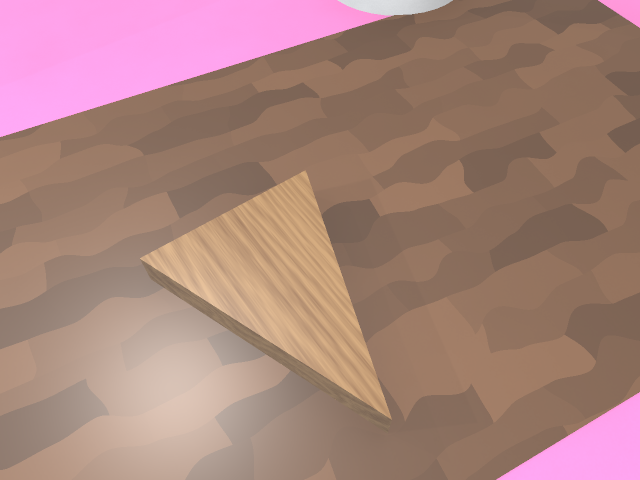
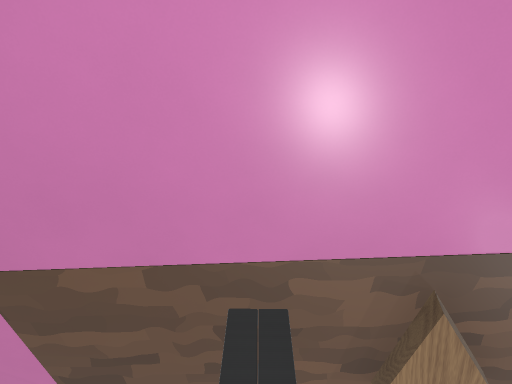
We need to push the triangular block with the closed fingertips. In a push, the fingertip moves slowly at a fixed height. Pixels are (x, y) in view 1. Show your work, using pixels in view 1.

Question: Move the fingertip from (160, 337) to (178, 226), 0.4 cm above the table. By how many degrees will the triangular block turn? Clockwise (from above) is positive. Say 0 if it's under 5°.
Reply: Center of mass: (274, 279)
Looking along the push, its line passes 4.0 cm left of the center of mass.
Pushing on the left turns it clockwise.
Answer: 30
